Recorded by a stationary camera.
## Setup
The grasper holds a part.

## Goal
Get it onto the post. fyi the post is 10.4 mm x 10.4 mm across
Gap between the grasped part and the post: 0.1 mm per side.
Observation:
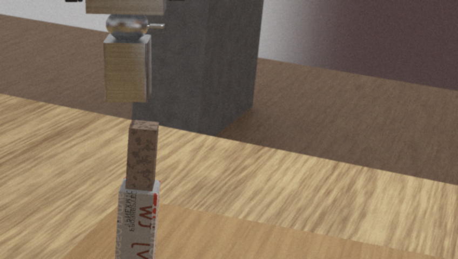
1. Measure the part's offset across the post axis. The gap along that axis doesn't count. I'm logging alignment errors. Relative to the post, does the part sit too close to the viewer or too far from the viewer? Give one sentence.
It sits too far from the viewer.
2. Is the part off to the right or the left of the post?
It's off to the left.
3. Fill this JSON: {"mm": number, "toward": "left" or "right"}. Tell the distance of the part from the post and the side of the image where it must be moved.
{"mm": 6.5, "toward": "right"}
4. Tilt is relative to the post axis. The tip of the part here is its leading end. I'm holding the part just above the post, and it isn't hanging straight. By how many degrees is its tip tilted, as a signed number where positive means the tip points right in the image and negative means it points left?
4°
